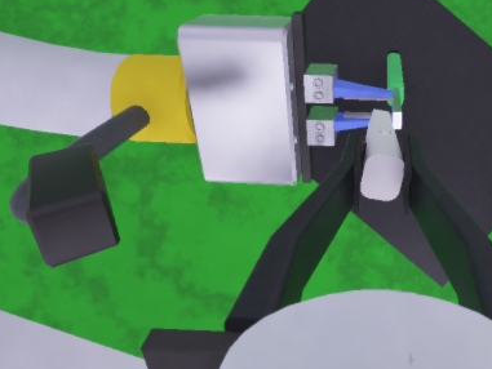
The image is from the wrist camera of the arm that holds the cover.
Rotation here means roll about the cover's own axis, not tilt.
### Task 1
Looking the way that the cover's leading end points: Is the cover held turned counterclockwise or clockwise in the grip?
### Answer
Clockwise

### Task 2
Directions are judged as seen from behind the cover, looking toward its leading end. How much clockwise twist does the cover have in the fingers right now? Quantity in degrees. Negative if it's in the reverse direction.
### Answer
9.7
